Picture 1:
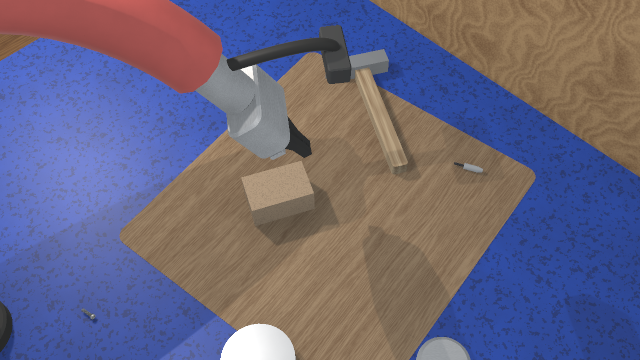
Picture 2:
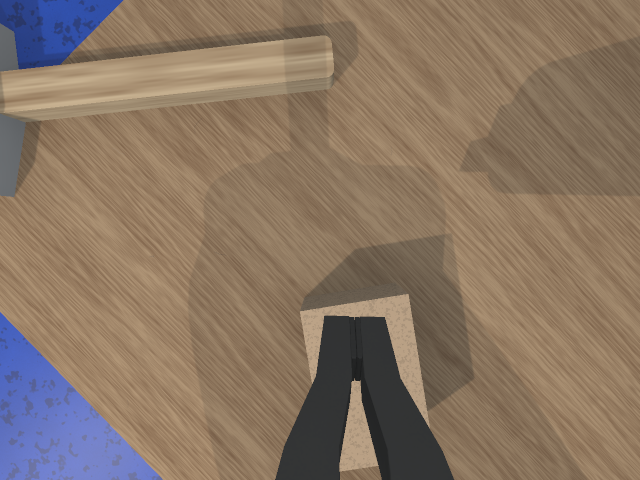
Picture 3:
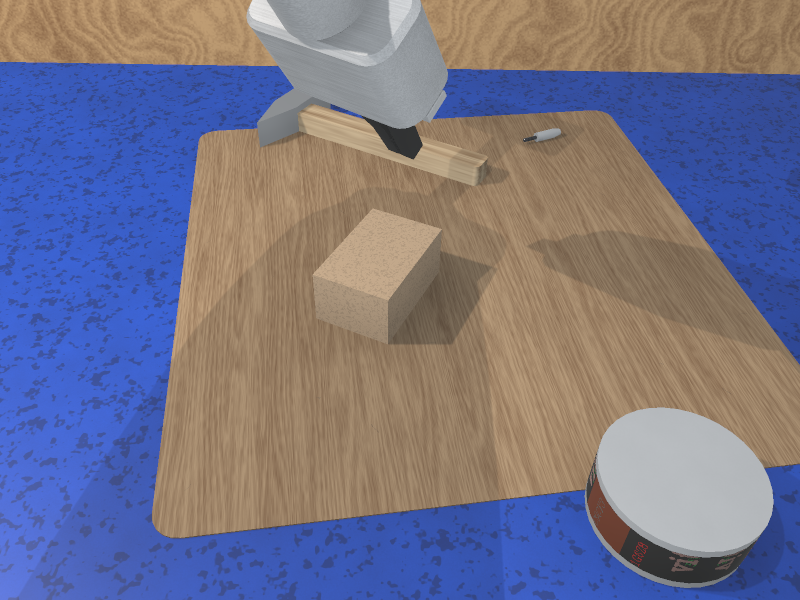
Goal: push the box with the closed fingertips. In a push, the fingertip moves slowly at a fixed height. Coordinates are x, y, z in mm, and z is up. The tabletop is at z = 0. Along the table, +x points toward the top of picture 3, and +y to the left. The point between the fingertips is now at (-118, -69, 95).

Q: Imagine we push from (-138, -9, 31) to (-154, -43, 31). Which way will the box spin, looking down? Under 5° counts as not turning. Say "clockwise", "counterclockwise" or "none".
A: none
